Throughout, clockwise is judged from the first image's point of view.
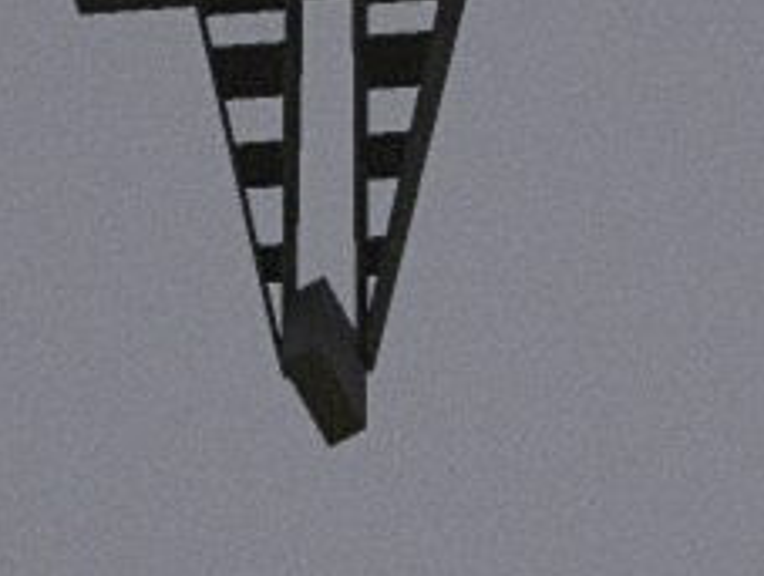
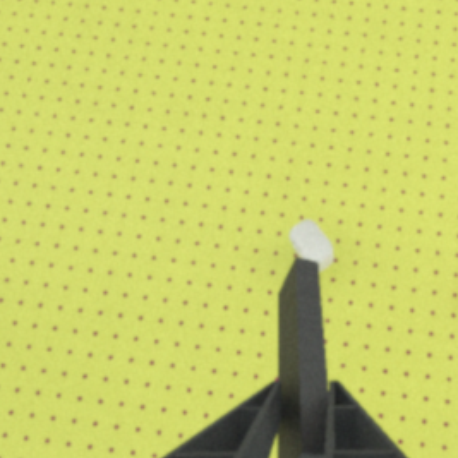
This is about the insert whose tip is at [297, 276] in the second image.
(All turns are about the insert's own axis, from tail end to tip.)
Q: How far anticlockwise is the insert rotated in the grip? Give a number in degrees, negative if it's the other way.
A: 23
